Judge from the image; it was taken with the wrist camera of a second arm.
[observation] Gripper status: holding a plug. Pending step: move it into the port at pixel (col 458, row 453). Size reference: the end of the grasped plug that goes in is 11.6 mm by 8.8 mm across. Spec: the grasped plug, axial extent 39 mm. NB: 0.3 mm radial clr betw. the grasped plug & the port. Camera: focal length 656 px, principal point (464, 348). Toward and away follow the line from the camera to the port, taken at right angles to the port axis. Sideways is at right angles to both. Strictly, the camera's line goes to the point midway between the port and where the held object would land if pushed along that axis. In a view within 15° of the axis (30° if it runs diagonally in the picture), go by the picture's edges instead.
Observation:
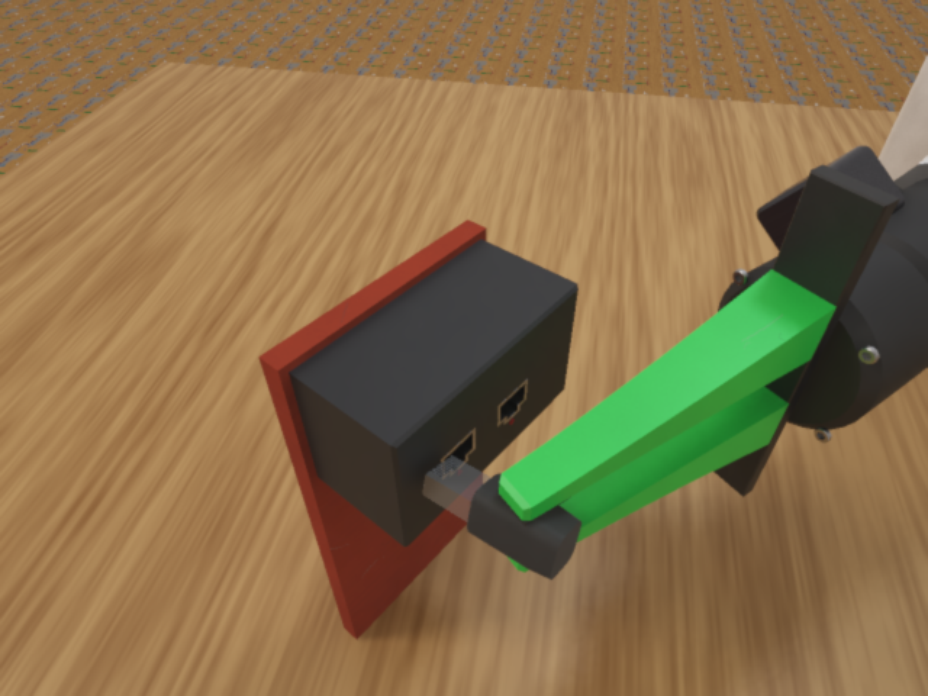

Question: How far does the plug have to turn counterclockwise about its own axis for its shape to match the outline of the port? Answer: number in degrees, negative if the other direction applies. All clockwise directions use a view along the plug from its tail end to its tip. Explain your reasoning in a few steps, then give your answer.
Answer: Across its tip, its midline runs from (435, 487) to (439, 460)
Matched to the port, that would run from (438, 484) to (435, 463)
So it's rolled about 19° clockwise
Answer: 19
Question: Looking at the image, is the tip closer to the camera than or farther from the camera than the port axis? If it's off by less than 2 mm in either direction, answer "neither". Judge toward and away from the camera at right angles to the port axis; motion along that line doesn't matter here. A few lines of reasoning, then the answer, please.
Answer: Tip at (437, 474), port at (458, 453)
Gap along the axis ≈ 2.2 mm
Pushed straight in, it lands at (430, 470)
Its miss has a component of 14.0 px closer to the camera
Scale that way ≈ 1.53 px/mm
Offset = 14.0 / 1.53 = 9.2 mm
Answer: Closer
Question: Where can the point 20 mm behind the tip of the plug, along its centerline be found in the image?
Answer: (499, 511)
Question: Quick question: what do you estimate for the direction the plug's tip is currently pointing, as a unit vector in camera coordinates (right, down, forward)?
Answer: [-0.80, -0.37, 0.48]
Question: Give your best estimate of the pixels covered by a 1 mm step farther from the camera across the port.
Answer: 1.5
